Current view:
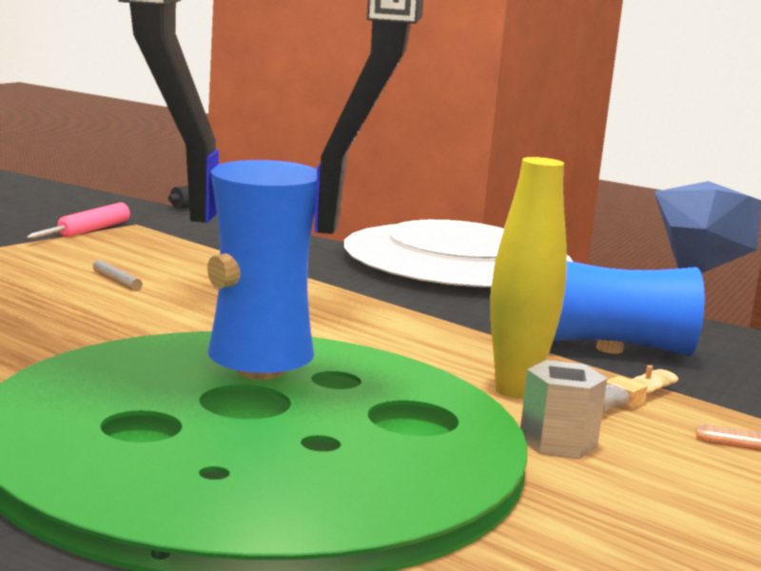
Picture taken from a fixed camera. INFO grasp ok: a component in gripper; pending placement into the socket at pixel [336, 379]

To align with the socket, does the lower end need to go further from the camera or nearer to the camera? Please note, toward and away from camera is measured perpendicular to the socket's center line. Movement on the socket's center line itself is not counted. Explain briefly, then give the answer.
Lower end at [260, 370], socket at [336, 379]
Gap along the axis ≈ 0.5 mm
Pushed straight in, it lands at [260, 371]
Its miss has a component of 3.3 px further from the camera
Scale that way ≈ 0.93 px/mm
Offset = 3.3 / 0.93 = 3.5 mm
Answer: nearer

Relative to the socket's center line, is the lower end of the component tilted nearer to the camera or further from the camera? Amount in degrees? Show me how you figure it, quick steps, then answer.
If it were straight, the component would be seen about 69° from end-on
It's seen about 68° from end-on
Its top leans 69 - 68 = 1° nearer to the camera, so its lower end points further from the camera
Answer: 1° further

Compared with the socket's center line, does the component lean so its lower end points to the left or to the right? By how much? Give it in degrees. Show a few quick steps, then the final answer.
Lower end at [260, 370]
50 mm back along its center line: [264, 244]
If it were straight, that would be at [268, 243]
The difference has a component of 3.3 px to the left
At about 2.73 px/mm, that's 3.3 / 2.73 = 1.2 mm
Its top leans asin(1.2 / 50) = 1° that way, so its lower end points to the right
Answer: 1° right

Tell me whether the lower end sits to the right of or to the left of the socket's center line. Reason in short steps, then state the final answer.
Lower end at [260, 370], socket at [336, 379]
Gap along the axis ≈ 0.5 mm
Pushed straight in, it lands at [260, 371]
Its miss has a component of 76.1 px to the left
Scale that way ≈ 2.64 px/mm
Offset = 76.1 / 2.64 = 28.8 mm
Answer: left

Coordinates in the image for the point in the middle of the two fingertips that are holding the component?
[264, 223]

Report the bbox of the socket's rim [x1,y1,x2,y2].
[311, 371, 361, 389]

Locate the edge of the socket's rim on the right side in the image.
[361, 381]

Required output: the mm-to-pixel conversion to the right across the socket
2.6

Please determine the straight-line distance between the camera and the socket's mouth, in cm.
45.3 cm

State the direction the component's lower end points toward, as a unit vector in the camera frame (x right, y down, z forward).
[-0.06, 0.95, 0.30]

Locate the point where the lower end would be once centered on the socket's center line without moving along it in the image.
[336, 378]
